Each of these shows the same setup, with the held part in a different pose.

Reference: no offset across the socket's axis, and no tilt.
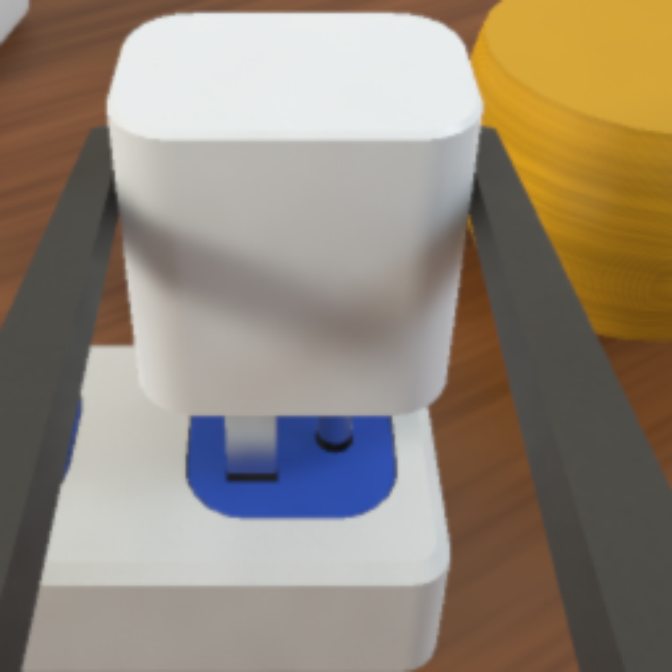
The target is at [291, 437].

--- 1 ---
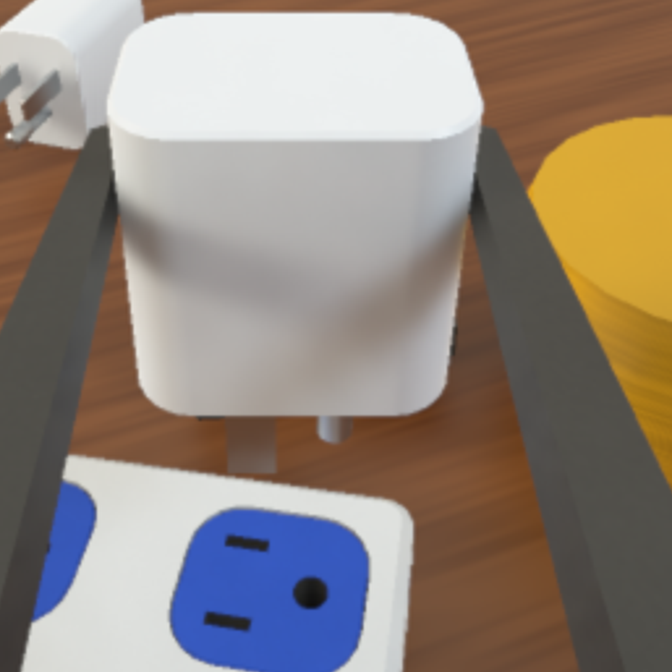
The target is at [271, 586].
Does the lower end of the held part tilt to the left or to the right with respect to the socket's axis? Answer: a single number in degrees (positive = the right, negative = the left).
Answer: -2
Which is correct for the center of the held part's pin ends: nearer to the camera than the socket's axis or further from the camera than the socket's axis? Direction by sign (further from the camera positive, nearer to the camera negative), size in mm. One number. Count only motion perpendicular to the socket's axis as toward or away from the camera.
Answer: 5.6
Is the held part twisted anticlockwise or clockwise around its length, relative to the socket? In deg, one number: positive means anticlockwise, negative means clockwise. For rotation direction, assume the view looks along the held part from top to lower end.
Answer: 11
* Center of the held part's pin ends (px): [291, 431]
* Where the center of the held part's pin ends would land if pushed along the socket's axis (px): [297, 550]

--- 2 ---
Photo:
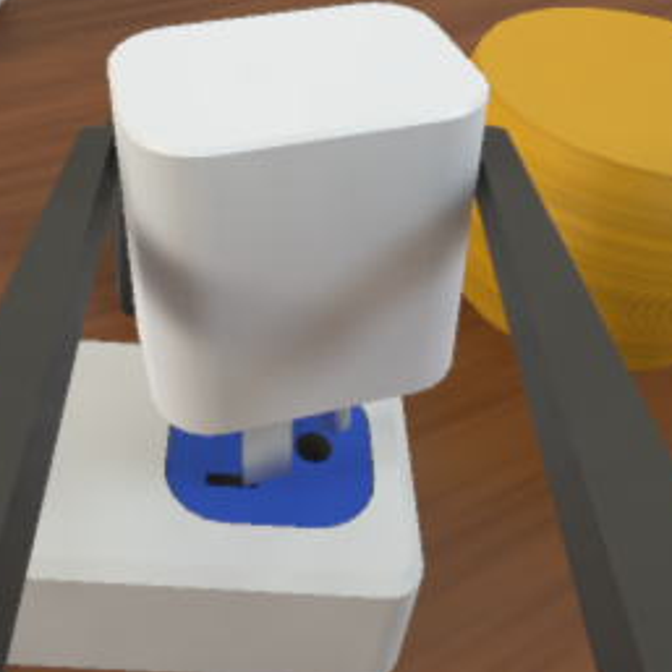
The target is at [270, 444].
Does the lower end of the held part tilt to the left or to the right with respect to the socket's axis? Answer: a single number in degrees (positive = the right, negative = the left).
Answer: 5
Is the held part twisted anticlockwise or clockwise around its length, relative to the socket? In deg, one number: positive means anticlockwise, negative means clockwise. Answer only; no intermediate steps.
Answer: 16
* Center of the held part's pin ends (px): [291, 431]
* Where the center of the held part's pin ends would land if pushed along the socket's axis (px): [289, 445]

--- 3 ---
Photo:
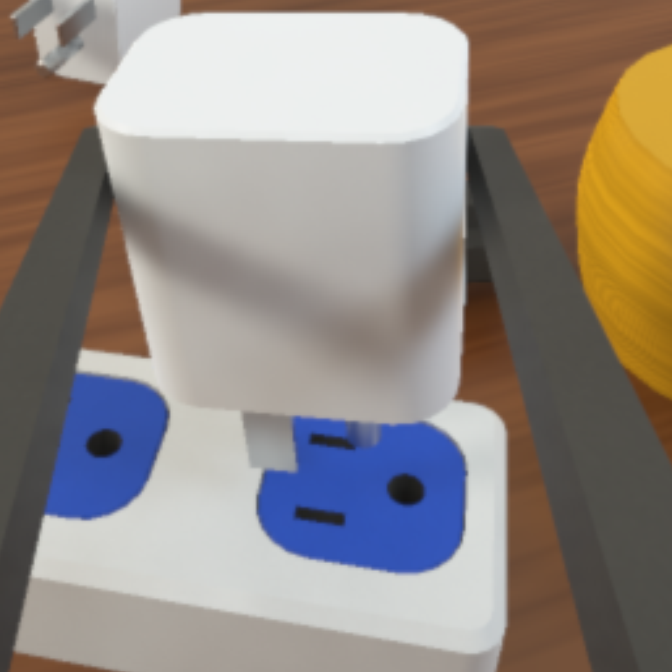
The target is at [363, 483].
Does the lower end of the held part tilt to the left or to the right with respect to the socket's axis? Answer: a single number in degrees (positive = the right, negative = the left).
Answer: 5
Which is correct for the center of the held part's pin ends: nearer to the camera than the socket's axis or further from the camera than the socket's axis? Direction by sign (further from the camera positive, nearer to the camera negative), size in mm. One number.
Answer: 1.5
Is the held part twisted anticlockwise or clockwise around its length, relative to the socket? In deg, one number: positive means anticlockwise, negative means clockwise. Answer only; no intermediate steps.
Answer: 0
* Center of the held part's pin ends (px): [321, 432]
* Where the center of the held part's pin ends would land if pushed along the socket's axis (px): [319, 470]

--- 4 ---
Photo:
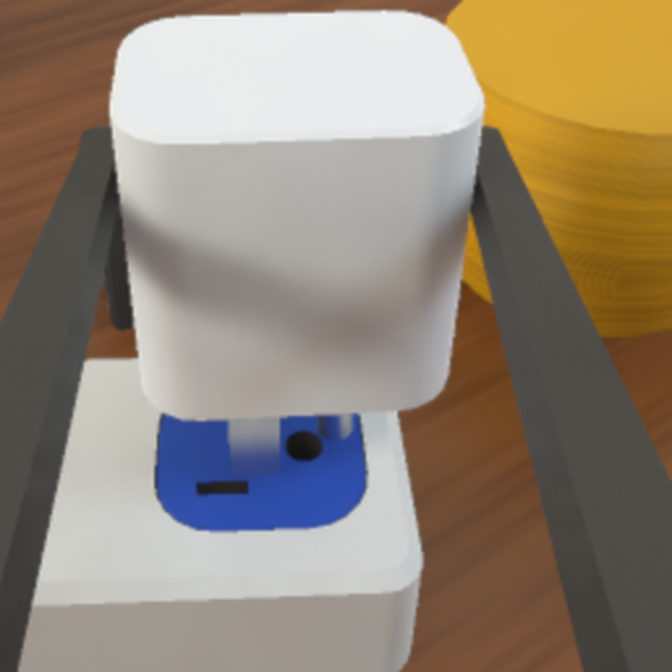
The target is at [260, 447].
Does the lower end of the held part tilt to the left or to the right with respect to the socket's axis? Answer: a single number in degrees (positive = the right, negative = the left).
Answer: 0
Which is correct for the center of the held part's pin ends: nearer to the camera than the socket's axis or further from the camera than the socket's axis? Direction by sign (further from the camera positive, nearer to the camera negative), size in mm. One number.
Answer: 1.4
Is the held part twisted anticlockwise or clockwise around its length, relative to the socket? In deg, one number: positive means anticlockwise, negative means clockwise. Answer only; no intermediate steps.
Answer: 1
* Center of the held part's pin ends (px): [291, 431]
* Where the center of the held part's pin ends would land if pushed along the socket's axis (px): [290, 438]

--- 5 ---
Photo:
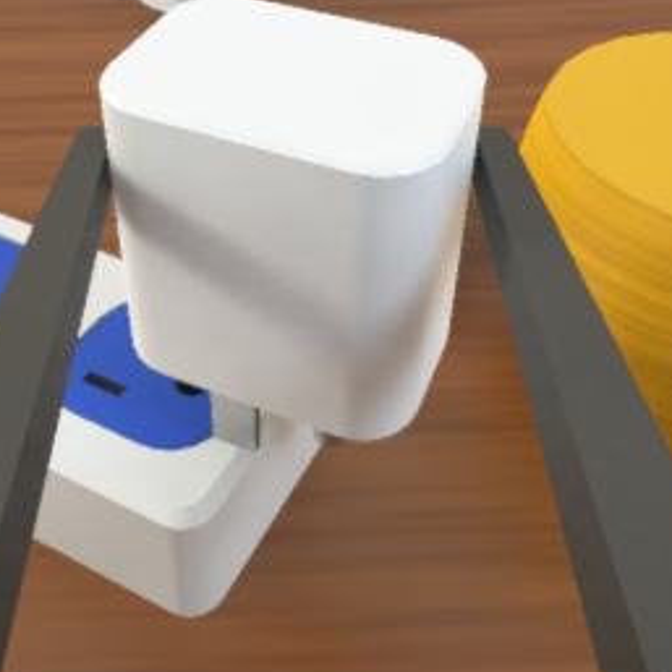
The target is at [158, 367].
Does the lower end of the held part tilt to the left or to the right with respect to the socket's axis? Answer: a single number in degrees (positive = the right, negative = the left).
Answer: 0
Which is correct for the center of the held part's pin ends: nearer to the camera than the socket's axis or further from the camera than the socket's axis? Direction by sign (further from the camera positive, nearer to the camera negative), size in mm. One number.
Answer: -11.9
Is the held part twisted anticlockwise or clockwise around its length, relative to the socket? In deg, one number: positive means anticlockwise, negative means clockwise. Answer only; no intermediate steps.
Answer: 5
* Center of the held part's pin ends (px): [290, 420]
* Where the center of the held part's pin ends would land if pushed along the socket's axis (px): [290, 422]
